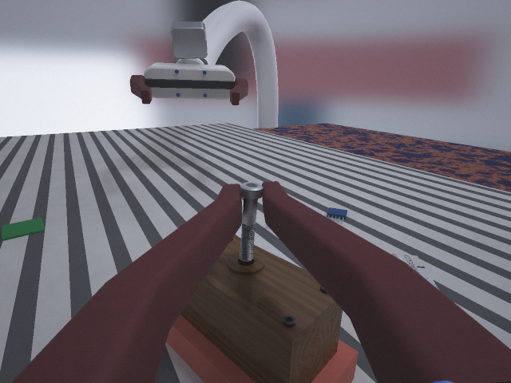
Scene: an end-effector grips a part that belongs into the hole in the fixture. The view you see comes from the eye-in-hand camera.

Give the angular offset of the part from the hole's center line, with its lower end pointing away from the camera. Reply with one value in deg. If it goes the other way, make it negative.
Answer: 0.7
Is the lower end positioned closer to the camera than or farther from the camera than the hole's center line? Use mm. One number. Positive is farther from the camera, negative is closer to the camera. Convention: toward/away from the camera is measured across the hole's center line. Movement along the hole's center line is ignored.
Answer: 0.0
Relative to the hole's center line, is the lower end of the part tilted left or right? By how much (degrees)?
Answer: Left, 3.8 degrees
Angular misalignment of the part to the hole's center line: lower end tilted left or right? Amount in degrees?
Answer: Left, 3.8 degrees
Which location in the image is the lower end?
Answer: (246, 258)
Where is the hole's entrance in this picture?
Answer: (246, 260)
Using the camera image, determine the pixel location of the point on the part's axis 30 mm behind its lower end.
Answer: (251, 195)
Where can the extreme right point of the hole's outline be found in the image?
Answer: (254, 260)
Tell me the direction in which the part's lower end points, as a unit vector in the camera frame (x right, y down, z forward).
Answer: [-0.08, 0.93, 0.35]
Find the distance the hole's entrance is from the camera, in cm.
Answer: 13.7 cm
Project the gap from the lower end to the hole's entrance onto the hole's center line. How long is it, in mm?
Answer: 1.4 mm
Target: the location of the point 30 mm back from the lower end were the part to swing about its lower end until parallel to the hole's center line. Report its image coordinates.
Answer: (246, 195)
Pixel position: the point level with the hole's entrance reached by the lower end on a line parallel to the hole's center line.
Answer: (246, 261)
